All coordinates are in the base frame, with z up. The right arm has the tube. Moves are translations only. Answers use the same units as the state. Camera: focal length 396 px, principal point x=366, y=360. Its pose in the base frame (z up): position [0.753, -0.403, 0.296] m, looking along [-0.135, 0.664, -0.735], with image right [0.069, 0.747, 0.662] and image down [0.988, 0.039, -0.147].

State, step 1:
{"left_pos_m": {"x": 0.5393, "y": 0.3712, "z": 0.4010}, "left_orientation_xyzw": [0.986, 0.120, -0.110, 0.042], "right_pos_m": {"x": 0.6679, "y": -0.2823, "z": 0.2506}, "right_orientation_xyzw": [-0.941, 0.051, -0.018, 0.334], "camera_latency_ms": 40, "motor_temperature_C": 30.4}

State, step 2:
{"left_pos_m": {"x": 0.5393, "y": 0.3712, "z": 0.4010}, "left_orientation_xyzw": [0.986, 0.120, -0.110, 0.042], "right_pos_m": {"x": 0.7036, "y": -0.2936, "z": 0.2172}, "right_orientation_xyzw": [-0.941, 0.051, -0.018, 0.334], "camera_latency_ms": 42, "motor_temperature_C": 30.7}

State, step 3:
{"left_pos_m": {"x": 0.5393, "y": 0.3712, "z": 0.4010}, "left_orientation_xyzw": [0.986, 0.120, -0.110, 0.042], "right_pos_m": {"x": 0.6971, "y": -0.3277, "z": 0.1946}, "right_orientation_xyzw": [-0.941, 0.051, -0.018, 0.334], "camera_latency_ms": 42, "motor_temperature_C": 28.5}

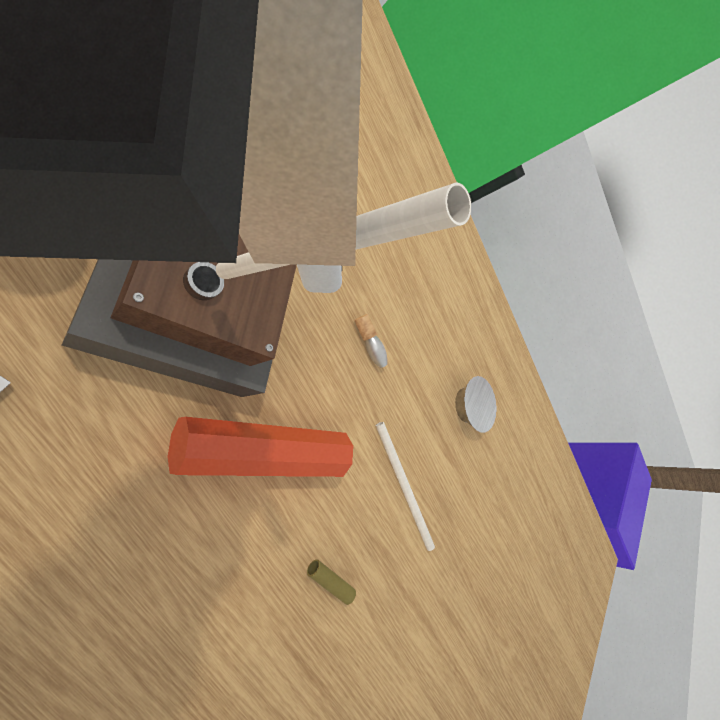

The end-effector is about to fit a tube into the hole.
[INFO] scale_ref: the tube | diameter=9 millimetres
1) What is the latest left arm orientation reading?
[0.986, 0.120, -0.110, 0.042]

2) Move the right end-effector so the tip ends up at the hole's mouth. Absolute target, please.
{"x": 0.6931, "y": -0.3268, "z": 0.1671}

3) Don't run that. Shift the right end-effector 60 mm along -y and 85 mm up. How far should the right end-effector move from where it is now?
{"x": 0.0000, "y": -0.0600, "z": 0.0850}

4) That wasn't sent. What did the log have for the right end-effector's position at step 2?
{"x": 0.7036, "y": -0.2936, "z": 0.2172}
